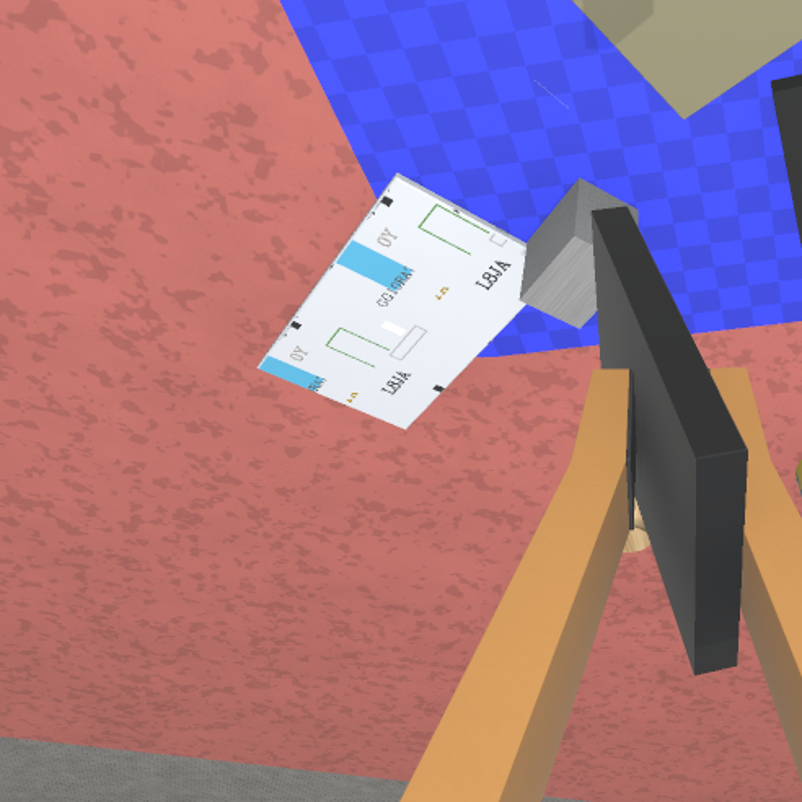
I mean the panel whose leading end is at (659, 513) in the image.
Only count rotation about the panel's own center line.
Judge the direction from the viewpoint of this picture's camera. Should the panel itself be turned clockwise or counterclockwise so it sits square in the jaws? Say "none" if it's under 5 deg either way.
Clockwise
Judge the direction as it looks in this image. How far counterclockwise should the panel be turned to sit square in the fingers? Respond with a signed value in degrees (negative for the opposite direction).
-14
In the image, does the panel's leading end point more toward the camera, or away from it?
Away
